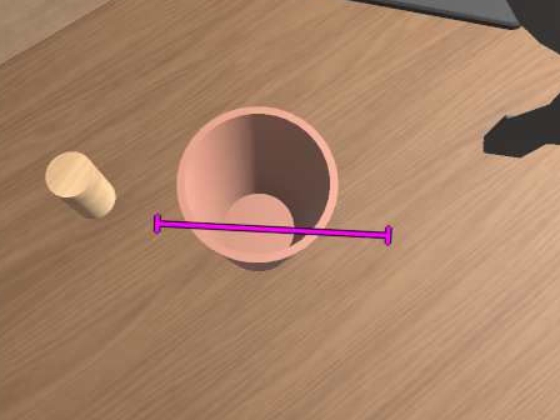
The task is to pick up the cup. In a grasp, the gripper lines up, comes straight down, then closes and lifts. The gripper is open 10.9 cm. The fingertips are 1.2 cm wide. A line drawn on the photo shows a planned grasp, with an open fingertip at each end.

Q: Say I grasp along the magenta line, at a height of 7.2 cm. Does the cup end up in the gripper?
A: Yes
